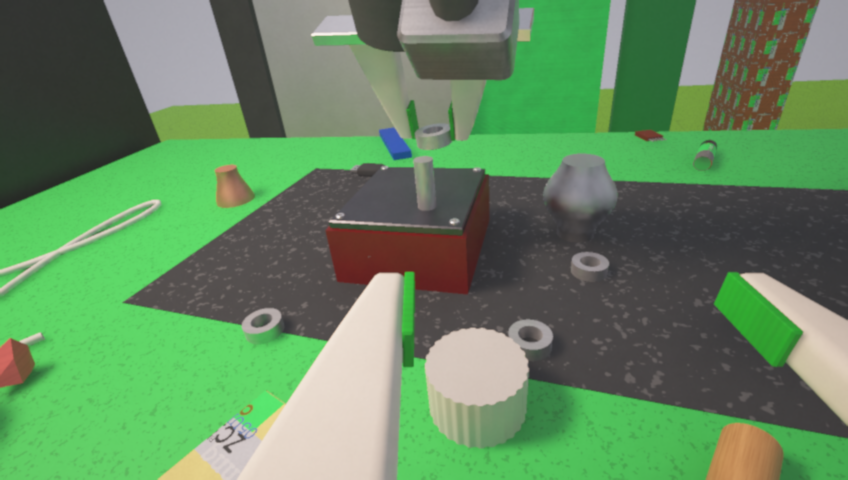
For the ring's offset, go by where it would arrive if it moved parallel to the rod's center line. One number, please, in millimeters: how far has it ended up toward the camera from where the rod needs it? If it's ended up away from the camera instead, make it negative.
-6 mm

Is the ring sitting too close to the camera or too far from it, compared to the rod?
Too far

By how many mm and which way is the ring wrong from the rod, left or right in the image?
8 mm right

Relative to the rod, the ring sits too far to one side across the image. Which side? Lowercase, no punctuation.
right

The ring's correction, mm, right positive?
-8 mm

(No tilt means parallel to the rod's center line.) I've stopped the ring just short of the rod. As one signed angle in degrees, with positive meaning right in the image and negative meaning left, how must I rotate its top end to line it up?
6°

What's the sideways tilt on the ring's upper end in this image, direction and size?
Left, 6°

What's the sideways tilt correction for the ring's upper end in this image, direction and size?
Right, 6°
